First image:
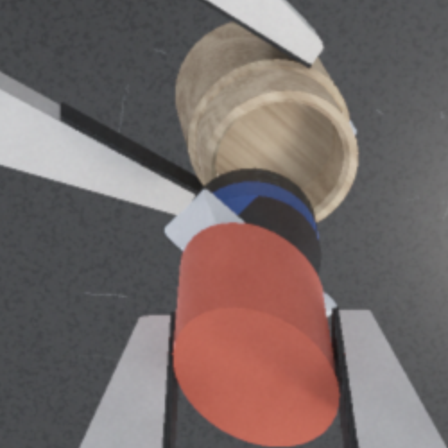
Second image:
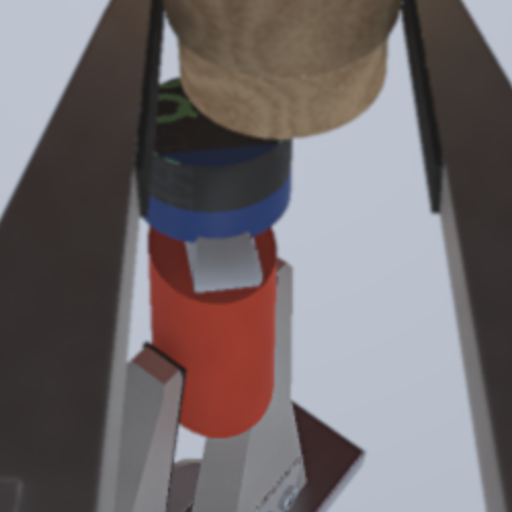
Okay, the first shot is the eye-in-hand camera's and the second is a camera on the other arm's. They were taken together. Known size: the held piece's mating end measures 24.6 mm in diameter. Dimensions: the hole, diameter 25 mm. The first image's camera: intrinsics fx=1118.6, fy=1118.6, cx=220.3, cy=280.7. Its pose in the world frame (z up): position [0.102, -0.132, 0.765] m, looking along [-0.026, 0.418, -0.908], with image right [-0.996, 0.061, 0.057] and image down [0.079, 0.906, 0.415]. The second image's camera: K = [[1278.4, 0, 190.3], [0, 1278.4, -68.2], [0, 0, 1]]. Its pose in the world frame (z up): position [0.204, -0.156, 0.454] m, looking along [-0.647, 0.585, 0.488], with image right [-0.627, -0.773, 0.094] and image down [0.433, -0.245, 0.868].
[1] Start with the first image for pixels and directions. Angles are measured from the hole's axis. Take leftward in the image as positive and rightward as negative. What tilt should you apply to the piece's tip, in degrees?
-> 7°
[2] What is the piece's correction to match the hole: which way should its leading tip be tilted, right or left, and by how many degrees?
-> Left, 7 degrees
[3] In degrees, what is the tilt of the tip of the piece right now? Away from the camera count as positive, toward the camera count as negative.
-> +6°
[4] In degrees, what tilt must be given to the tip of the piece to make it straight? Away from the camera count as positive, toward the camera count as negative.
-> -6°
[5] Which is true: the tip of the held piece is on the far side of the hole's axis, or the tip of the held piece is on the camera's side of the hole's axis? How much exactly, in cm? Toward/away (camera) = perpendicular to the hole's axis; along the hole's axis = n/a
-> far side, 0.51 cm
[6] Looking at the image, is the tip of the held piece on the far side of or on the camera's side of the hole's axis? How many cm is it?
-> far side, 0.51 cm
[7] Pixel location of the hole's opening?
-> [281, 164]
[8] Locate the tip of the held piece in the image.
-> [250, 226]
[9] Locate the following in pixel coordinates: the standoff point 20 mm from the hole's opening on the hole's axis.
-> [301, 212]
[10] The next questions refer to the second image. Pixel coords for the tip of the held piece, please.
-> [210, 117]
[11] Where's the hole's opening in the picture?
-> [282, 63]
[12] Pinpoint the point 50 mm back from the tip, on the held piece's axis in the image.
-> [212, 359]
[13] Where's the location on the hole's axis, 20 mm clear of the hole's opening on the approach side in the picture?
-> [283, 159]
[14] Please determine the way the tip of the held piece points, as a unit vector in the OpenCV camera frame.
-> [-0.01, -0.88, -0.47]
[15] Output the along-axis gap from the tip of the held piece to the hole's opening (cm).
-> 0.90 cm
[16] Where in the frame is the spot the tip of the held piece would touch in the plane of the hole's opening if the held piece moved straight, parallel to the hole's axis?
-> [208, 72]
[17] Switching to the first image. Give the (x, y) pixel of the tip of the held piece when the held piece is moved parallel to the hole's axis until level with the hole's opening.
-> [243, 204]
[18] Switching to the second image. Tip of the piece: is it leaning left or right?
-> Right.
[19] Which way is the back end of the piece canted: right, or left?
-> It's canted left.
